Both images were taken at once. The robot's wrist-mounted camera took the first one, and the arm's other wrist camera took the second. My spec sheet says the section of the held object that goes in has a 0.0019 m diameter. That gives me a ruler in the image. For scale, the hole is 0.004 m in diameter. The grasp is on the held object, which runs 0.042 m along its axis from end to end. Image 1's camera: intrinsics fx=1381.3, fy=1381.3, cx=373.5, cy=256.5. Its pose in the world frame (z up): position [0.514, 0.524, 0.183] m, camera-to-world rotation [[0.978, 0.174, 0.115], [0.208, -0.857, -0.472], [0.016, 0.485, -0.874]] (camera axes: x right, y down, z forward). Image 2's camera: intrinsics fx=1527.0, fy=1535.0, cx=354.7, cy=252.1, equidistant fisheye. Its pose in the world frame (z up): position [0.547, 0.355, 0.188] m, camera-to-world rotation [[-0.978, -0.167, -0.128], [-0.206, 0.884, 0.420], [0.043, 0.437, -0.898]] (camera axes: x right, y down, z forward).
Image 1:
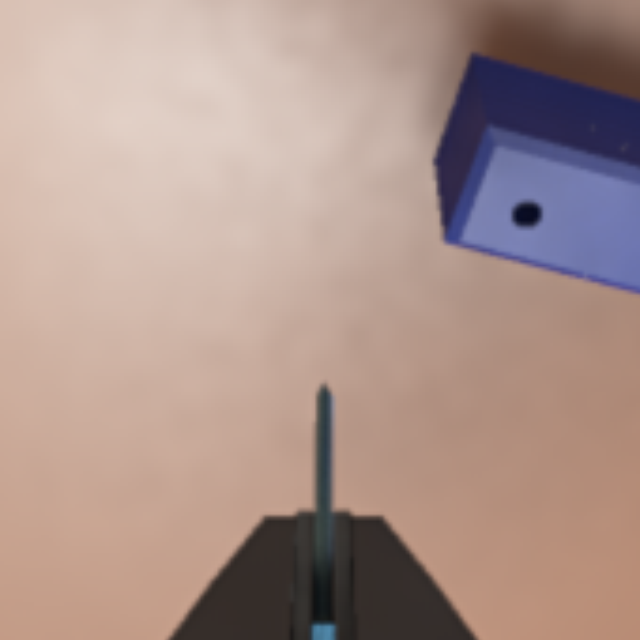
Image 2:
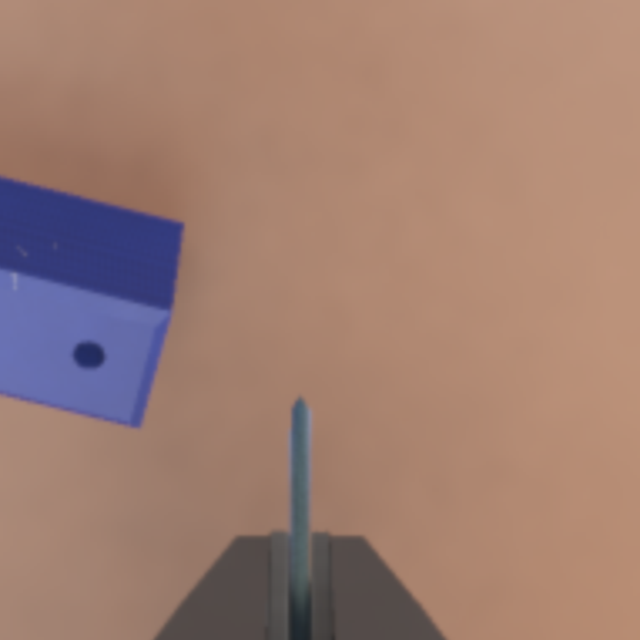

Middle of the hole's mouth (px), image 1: [527, 214]
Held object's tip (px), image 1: [324, 383]
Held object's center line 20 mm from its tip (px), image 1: [323, 490]
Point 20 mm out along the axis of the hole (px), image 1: [546, 294]
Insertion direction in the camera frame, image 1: [-0.02, -0.49, 0.87]
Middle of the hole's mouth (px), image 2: [88, 355]
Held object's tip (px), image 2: [300, 396]
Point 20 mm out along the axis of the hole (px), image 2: [69, 445]
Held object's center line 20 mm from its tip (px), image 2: [300, 512]
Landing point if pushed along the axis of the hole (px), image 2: [297, 287]
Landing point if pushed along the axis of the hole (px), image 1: [327, 275]

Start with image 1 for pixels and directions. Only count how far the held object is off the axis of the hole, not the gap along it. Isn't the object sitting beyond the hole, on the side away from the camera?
Yes

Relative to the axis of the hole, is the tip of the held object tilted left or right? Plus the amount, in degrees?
1 deg left

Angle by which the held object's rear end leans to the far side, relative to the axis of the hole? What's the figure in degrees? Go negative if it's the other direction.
-1

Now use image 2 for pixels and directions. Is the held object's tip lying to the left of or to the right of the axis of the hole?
Right

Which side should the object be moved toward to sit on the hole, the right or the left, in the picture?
left
